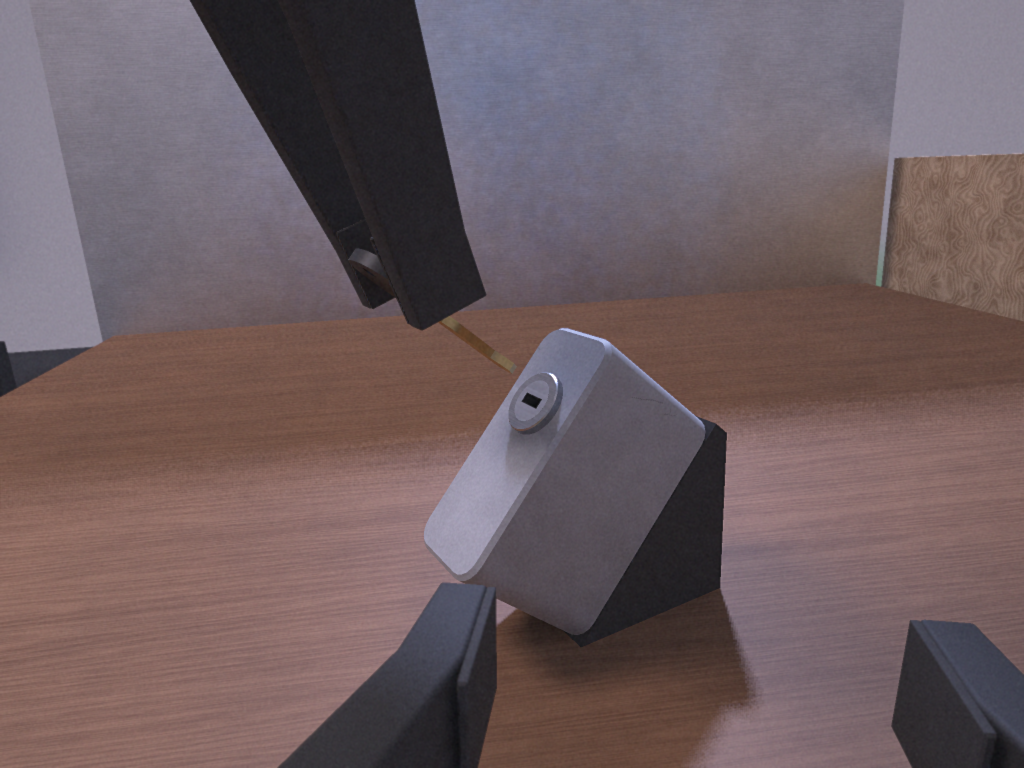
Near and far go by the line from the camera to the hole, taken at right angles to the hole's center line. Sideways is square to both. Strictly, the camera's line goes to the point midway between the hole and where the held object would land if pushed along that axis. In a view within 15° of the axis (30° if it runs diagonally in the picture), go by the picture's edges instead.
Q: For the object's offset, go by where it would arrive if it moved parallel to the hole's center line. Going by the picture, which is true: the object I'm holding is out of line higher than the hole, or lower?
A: higher

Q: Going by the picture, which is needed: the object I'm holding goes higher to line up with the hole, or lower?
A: lower

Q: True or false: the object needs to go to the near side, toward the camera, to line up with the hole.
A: True

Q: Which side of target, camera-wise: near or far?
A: Far.
